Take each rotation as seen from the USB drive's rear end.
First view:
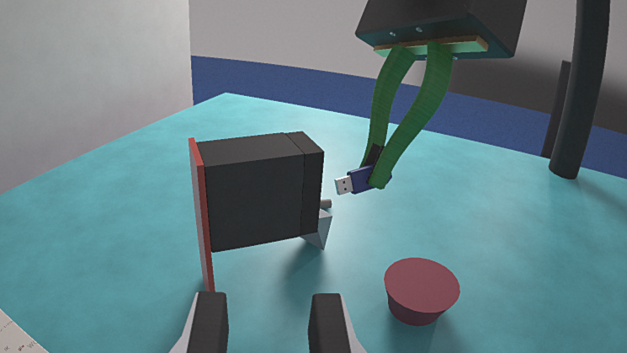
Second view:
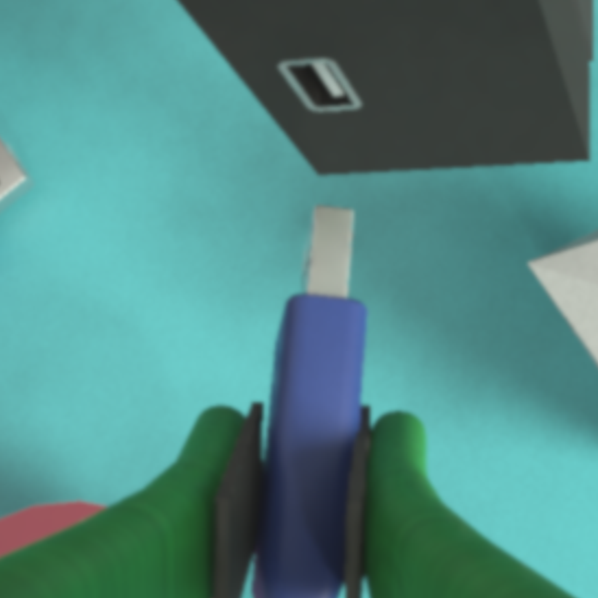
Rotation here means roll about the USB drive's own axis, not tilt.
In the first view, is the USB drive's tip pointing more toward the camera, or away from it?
toward
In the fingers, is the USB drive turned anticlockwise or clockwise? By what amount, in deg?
clockwise, 9°
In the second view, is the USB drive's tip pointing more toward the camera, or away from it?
away
